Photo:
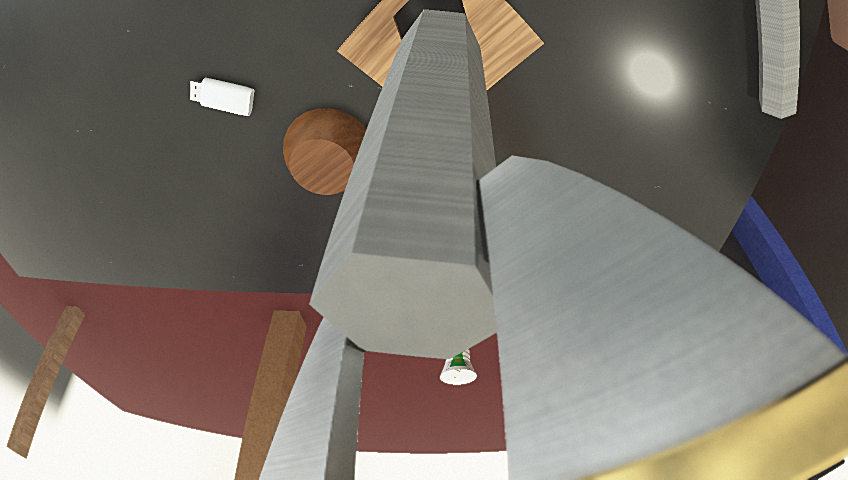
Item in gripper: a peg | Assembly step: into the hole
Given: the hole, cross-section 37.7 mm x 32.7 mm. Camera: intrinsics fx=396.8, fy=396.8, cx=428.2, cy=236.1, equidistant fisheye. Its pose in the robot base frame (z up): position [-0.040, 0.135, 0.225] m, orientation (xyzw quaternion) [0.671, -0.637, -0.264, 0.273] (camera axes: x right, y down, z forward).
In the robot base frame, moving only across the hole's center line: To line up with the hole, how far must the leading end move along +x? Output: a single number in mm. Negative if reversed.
1.7
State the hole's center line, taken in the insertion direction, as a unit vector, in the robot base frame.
[0.00, 0.00, -1.00]
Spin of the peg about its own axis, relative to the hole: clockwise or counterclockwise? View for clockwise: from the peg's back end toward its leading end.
counterclockwise
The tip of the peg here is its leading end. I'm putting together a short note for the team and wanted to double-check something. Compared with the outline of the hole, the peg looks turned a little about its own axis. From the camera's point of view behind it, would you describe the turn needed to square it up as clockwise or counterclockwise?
Clockwise
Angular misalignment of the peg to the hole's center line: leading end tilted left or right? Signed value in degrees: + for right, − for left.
3
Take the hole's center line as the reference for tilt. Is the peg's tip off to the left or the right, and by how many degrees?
The right, 3°
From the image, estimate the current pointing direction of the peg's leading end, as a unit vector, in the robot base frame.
[0.03, -0.06, -1.00]
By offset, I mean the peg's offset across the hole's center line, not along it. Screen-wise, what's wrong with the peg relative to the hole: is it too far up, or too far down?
It's too far down on the screen.
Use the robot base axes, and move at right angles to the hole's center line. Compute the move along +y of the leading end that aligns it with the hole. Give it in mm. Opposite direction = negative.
3.6
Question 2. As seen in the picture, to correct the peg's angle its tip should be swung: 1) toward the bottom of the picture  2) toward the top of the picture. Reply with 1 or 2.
1
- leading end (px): (441, 43)
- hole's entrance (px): (432, 25)
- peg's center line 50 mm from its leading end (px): (434, 93)
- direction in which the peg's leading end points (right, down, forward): [0.06, -0.72, 0.69]
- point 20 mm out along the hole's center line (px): (432, 36)
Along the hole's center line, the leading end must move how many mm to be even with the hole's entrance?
Hard to tell when looking along the axis: roughly 10 to 31 mm. A side view would settle it.
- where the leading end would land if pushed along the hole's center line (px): (440, 29)
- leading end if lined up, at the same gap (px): (432, 38)
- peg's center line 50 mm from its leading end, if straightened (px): (444, 89)
